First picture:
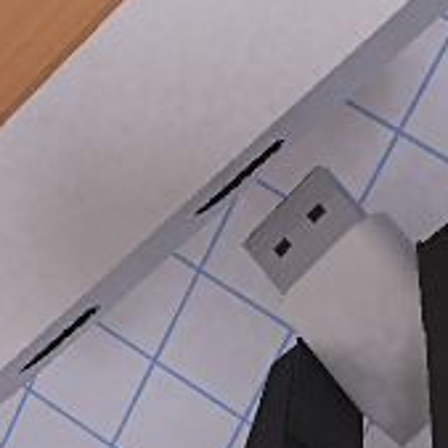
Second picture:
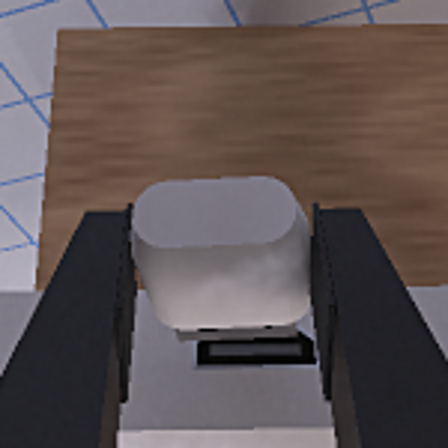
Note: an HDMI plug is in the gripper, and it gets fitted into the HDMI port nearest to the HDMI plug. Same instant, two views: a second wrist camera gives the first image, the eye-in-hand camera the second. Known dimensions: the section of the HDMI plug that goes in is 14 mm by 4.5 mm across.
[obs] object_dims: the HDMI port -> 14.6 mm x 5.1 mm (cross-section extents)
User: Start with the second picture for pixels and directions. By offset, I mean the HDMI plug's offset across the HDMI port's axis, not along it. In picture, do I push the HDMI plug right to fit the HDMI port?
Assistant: Yes
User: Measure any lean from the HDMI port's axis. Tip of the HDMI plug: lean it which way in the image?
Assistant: Left
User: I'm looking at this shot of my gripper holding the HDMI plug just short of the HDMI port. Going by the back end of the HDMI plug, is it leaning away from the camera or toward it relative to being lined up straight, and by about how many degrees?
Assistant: Toward the camera, 11°
